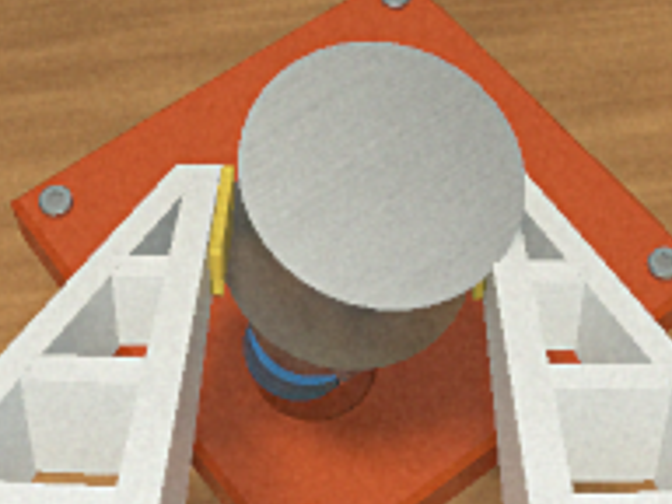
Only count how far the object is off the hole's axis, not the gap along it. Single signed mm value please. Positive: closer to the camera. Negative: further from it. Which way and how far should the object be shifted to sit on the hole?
1.2

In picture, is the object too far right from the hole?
No

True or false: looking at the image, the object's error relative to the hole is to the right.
False

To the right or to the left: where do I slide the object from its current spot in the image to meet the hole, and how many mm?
To the right, 2.3 mm

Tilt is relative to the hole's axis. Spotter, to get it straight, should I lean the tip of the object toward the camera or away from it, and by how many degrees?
Toward the camera, 9°

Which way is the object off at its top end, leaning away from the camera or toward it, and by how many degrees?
Toward the camera, 9°

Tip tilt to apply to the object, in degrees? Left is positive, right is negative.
-9°

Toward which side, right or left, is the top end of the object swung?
right

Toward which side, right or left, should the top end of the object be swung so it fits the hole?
left
